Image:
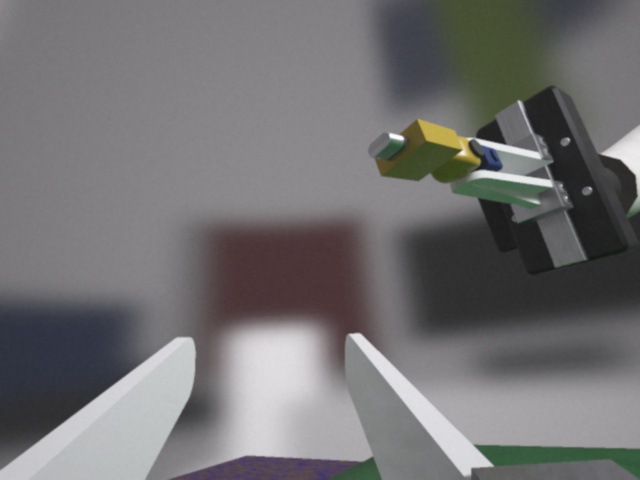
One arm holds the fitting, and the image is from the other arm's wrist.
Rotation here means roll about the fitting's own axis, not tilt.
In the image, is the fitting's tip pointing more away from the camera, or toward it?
toward
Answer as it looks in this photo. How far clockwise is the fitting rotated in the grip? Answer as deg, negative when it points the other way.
-5
